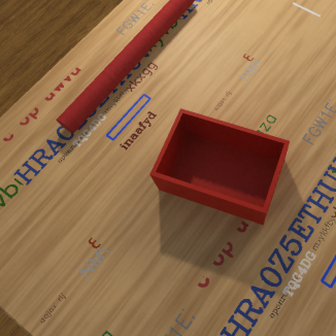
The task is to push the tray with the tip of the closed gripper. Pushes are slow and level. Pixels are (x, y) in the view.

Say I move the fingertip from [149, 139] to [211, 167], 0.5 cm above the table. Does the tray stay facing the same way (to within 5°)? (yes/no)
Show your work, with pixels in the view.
In the view, it goes mostly right.
The center of mass is at [221, 168]. Projected to the push's height, it's at [222, 172].
The push's line passes through the center of mass.
Pushing right, through the center of mass, slides it with almost no turn.
Answer: yes
